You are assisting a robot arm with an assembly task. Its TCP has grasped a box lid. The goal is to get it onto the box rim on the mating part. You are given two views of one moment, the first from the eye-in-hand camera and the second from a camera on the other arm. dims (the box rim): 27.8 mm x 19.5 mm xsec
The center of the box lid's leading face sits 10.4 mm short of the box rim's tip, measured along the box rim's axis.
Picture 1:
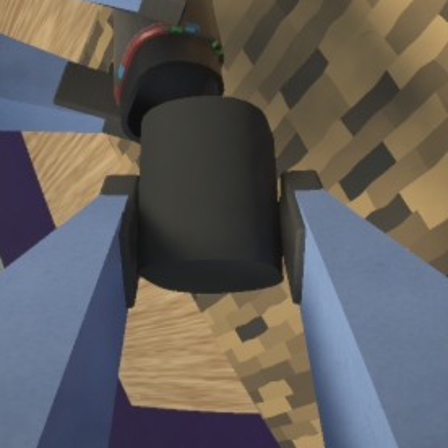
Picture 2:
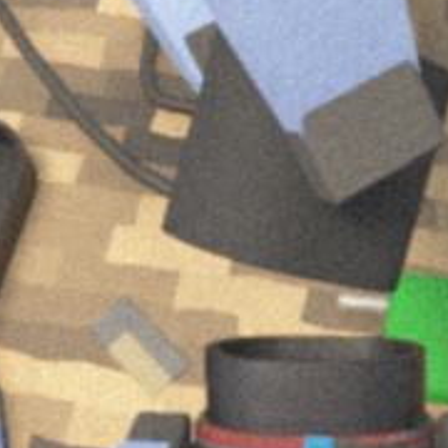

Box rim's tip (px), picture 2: (315, 347)
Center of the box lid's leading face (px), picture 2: (280, 261)
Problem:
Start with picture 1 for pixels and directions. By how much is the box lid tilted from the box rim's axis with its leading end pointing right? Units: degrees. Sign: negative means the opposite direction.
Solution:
+7
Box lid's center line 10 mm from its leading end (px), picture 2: (300, 187)
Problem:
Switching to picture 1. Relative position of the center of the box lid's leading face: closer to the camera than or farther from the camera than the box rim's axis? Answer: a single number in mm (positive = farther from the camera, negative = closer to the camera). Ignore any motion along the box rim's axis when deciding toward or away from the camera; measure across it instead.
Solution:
-2.0
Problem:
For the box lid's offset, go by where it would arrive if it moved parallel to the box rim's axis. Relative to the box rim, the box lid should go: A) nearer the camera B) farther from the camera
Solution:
B
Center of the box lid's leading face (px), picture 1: (210, 134)
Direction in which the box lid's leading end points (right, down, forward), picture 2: [-0.27, 0.96, 0.00]
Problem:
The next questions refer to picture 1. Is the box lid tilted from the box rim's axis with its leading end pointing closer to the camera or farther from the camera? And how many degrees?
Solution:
14° closer
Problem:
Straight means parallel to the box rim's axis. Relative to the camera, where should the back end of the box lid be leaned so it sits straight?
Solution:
Toward the camera
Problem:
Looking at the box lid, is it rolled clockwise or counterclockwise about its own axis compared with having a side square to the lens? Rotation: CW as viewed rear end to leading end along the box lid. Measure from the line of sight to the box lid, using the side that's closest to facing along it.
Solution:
Counterclockwise
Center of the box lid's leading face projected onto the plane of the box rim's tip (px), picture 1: (203, 96)
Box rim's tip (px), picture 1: (171, 108)
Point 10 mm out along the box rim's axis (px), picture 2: (315, 268)
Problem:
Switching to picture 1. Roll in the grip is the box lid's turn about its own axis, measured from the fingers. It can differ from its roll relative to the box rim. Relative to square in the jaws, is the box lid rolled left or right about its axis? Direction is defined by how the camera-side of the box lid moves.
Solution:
Left
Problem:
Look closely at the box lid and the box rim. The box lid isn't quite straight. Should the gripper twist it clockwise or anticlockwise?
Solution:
clockwise
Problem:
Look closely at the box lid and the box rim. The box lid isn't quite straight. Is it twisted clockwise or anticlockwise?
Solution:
anticlockwise
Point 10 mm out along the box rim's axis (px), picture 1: (175, 143)
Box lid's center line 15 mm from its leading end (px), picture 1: (211, 204)
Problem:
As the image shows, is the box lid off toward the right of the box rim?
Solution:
Yes
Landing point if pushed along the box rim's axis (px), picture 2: (280, 339)
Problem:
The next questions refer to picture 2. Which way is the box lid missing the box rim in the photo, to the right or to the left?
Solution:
It's missing it to the left.
